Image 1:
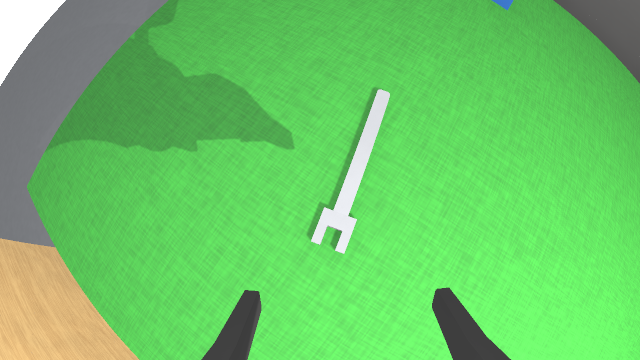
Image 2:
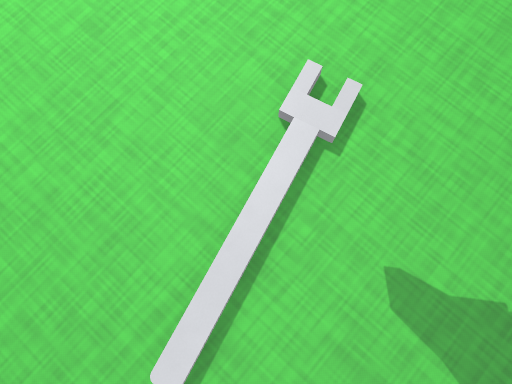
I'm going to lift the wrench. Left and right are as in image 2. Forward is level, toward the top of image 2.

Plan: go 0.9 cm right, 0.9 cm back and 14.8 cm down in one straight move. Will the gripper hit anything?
No.
